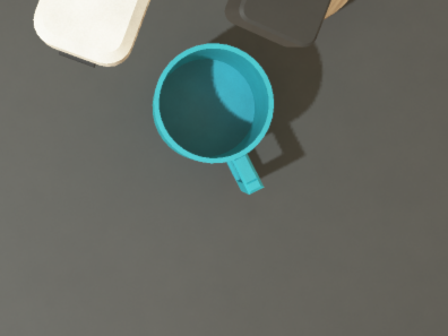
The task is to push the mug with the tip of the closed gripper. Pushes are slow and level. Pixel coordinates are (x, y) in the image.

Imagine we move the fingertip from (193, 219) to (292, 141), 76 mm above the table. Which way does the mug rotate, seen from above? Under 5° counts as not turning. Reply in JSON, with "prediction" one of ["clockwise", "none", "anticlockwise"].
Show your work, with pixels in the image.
In the image, it goes mostly right.
The center of mass is at (212, 112).
The push's line passes below the center of mass.
Pushing right, below the center of mass, turns it counterclockwise.
Answer: {"prediction": "anticlockwise"}
